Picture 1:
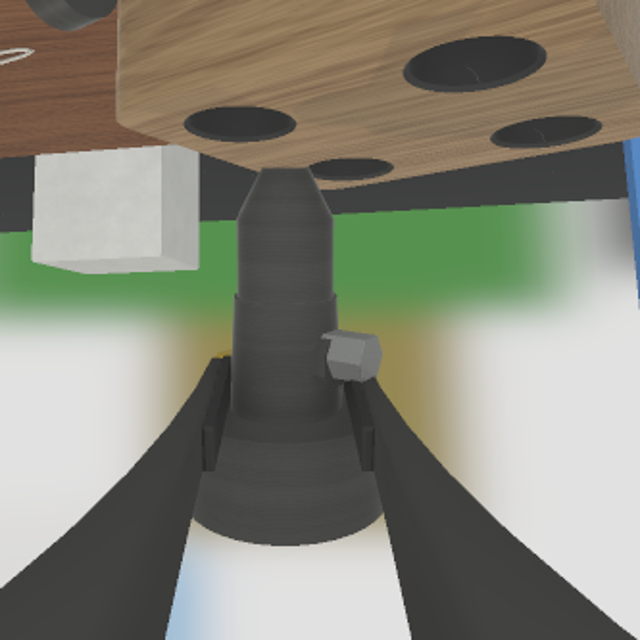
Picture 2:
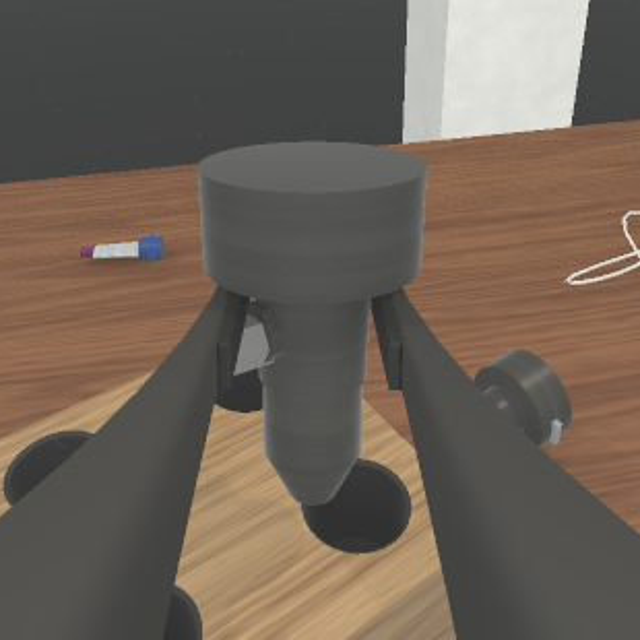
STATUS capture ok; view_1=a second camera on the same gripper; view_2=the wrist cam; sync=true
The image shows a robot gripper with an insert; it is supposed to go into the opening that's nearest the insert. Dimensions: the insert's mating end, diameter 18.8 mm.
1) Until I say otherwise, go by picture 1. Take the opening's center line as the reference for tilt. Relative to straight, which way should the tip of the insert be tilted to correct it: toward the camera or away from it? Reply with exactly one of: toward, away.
away
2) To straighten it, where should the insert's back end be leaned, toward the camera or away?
It should be leaned toward the camera.
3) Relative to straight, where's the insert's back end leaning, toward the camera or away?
It's leaning away from the camera.
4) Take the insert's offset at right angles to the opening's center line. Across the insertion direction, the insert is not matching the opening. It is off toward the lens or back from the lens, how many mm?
Toward the lens, 5 mm.
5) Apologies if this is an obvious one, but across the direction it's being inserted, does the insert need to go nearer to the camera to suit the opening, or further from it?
further
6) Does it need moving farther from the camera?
Yes.
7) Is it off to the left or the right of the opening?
right
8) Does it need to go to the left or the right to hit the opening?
left
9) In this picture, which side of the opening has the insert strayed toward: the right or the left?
It has strayed toward the right.
